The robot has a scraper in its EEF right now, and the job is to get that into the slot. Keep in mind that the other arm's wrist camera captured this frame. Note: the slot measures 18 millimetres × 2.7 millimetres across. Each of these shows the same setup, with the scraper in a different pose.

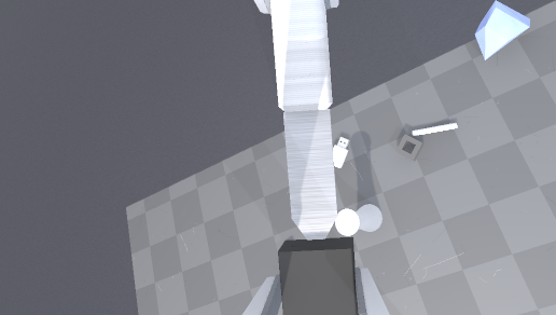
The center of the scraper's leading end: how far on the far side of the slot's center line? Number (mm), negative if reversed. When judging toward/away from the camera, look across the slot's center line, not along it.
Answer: 0
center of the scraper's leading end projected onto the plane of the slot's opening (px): [316, 244]
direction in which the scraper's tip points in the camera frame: [0.07, 1.00, 0.05]

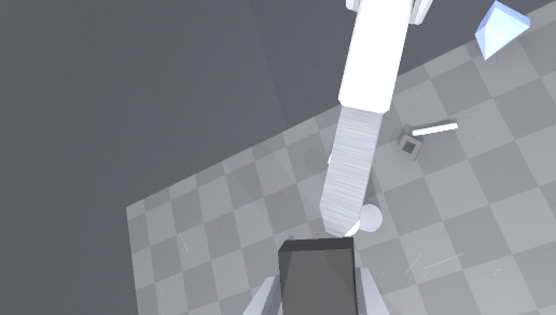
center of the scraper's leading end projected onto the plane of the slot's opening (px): [334, 242]
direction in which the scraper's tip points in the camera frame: [-0.22, 0.98, -0.01]

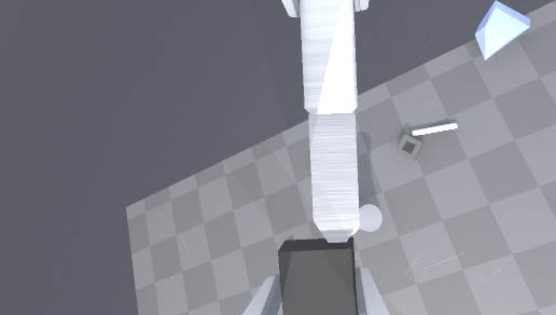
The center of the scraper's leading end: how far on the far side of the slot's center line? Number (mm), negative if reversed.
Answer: -1
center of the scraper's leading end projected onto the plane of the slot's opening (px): [337, 242]
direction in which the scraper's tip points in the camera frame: [0.04, 1.00, 0.05]

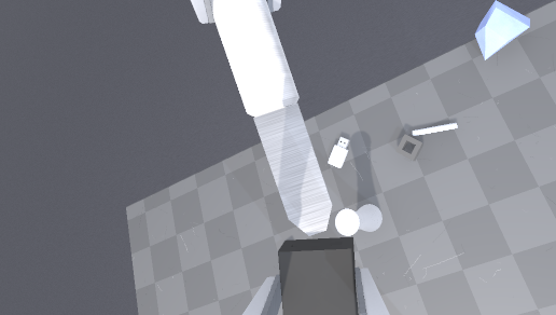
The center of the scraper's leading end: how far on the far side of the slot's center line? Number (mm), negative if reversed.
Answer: 0
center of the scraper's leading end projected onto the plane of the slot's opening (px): [318, 244]
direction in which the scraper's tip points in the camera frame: [0.32, 0.95, 0.04]

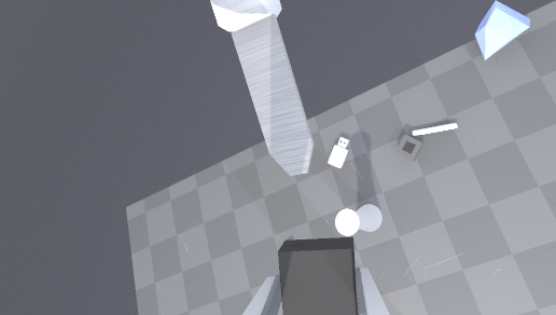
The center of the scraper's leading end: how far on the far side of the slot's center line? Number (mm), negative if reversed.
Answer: -16
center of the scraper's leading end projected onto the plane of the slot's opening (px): [306, 266]
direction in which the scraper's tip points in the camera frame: [0.27, 0.96, 0.11]

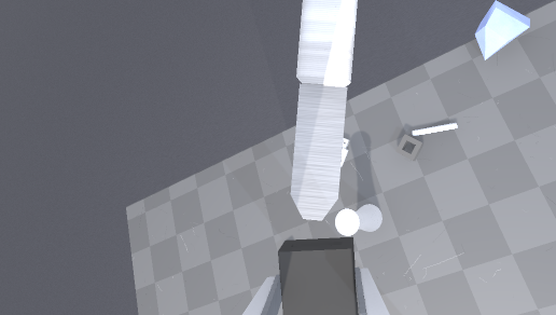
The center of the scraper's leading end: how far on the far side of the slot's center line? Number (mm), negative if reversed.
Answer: -4
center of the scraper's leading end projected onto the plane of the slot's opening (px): [314, 249]
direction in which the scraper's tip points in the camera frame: [-0.08, 1.00, 0.00]

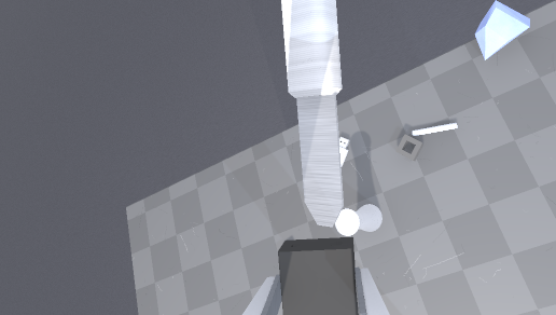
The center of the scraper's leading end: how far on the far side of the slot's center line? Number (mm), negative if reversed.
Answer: -1
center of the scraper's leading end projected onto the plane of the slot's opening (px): [326, 243]
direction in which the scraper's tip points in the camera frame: [0.07, 1.00, 0.05]

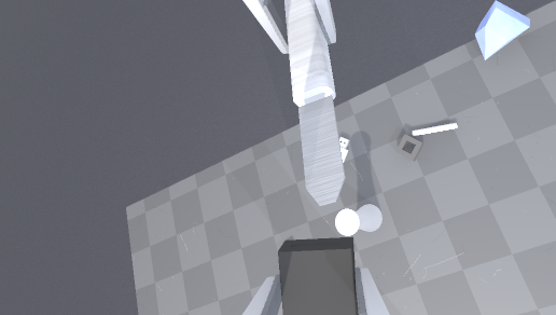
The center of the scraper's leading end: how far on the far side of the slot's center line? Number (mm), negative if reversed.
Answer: +5
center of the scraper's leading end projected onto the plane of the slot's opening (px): [330, 237]
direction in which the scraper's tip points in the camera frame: [0.16, 0.86, -0.48]
